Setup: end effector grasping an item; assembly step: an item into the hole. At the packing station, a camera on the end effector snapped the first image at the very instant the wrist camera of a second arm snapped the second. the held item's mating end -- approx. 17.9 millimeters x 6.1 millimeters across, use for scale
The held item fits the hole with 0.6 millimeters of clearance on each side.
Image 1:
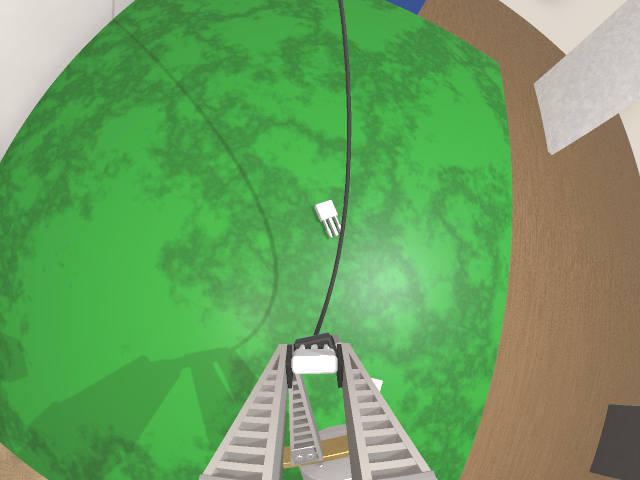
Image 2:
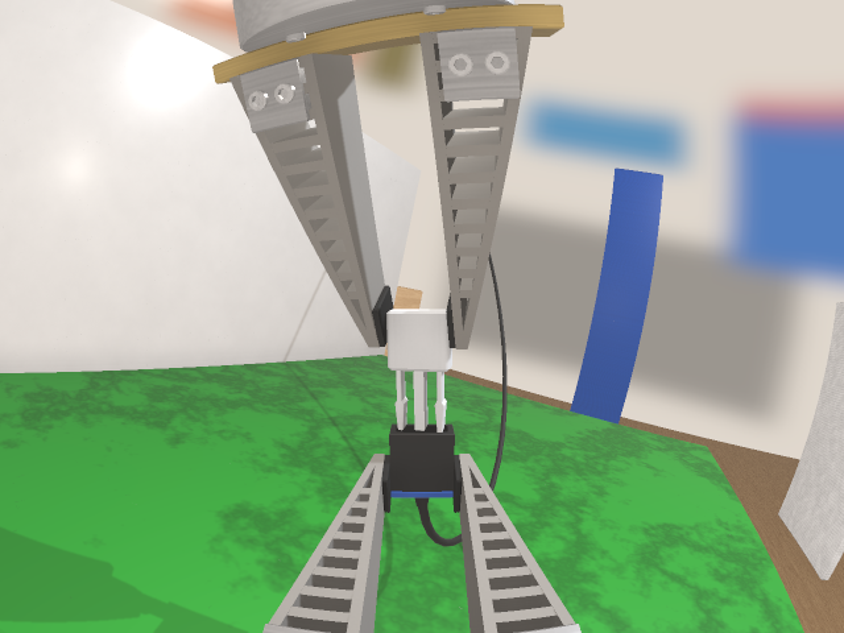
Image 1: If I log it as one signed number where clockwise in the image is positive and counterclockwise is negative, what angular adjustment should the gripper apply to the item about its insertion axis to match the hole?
-12°
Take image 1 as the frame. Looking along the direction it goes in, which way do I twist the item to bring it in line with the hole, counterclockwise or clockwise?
Twist it 12° counterclockwise.
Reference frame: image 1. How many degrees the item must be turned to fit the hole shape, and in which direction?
12° counterclockwise
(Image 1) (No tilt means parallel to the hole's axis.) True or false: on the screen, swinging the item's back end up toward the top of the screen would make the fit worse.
False
